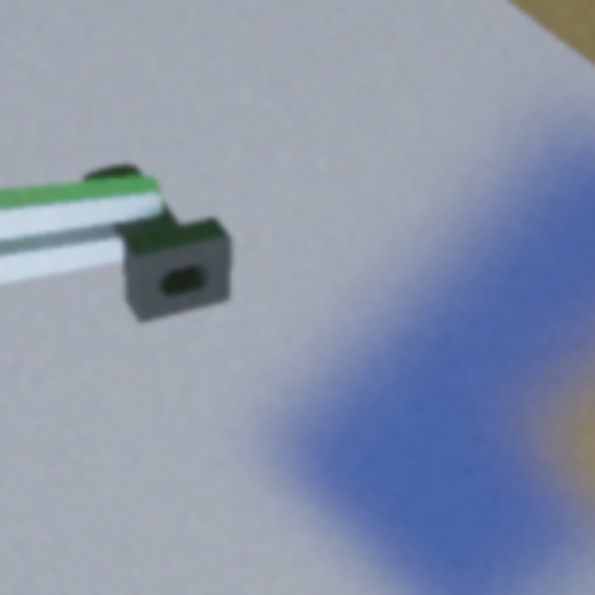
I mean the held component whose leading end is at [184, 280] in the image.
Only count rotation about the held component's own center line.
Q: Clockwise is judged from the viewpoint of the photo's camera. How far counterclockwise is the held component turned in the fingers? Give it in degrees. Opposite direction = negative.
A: -7

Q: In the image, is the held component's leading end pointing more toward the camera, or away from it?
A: Toward

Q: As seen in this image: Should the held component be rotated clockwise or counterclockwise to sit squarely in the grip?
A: Counterclockwise
